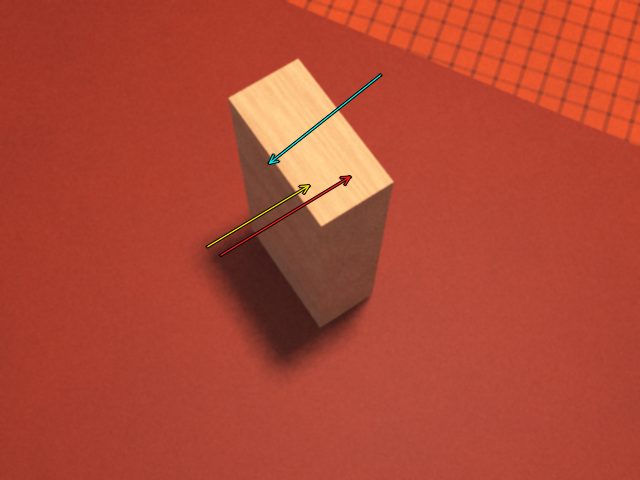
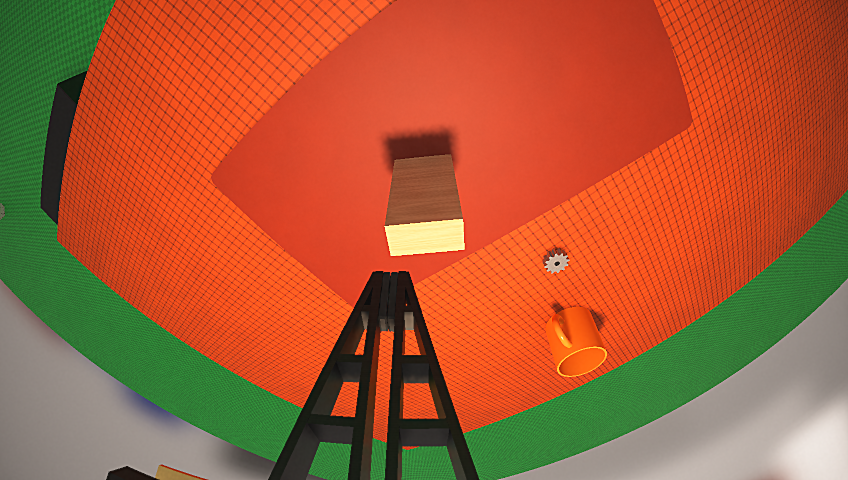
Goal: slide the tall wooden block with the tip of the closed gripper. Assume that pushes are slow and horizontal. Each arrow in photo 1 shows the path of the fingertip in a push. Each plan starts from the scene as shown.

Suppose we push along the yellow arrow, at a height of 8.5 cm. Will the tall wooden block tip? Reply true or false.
true

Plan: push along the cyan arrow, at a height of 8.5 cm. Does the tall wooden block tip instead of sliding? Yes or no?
Yes
